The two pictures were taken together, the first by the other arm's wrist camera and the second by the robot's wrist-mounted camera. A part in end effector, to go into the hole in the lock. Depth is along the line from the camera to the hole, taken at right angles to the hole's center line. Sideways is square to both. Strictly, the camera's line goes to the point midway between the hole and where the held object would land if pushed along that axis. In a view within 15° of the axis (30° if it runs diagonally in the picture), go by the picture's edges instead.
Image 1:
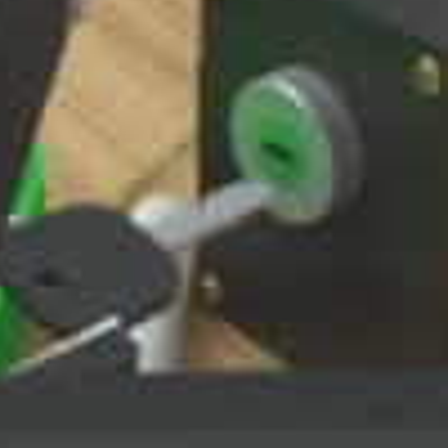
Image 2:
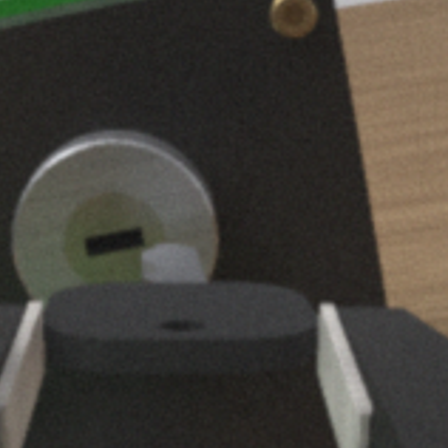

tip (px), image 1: (266, 187)
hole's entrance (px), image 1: (279, 152)
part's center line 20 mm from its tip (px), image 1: (173, 229)
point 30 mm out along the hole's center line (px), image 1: (136, 218)
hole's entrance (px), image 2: (114, 242)
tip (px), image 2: (165, 251)
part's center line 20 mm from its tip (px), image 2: (172, 285)
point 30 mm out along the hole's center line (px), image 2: (99, 312)
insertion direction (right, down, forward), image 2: [-0.05, -0.29, 0.96]
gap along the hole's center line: 8.8 mm
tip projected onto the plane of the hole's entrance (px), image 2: (166, 234)
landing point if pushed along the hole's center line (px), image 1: (305, 168)
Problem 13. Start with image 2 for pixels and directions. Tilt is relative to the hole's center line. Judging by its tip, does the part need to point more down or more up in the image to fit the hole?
up
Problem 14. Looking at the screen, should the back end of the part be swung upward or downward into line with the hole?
downward
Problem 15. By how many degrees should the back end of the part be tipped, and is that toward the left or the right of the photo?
3°, toward the left.
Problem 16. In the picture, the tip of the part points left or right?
left
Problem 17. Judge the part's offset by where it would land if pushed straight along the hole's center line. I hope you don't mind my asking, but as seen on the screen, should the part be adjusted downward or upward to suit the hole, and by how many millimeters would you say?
Downward, 0.9 mm
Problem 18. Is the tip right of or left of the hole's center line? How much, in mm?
6.4 mm right
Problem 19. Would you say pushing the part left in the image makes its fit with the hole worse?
No
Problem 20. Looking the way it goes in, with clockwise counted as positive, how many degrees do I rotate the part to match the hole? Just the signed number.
-12
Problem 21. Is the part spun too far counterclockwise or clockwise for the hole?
Clockwise
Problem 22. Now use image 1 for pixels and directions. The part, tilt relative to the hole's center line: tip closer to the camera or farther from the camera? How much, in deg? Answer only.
5° farther
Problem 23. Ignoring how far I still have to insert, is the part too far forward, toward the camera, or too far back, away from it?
It's too far forward.
